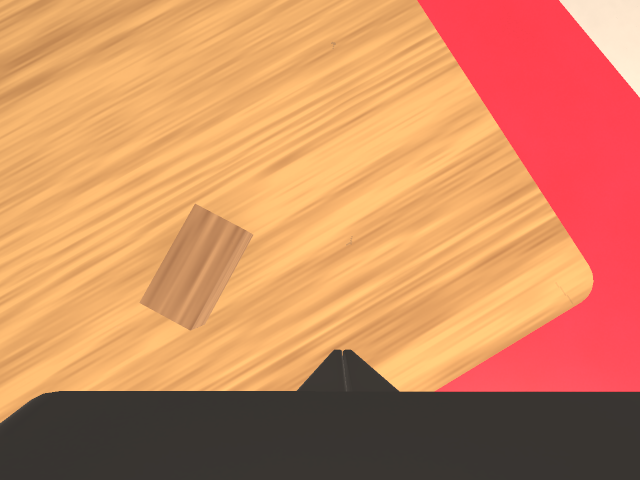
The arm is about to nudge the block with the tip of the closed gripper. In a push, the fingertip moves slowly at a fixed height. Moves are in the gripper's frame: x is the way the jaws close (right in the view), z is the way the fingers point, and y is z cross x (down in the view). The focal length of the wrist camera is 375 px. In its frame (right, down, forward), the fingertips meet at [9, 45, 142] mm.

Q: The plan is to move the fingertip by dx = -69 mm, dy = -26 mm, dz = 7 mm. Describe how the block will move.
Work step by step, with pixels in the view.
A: The push goes from [342, 357] to [163, 285].
In the view, it goes mostly left.
The center of mass is at [200, 266].
The push's line passes below the center of mass.
Pushing left, below the center of mass, turns it clockwise.
Answer: It slides, and turns clockwise by about 45° (seen from above).
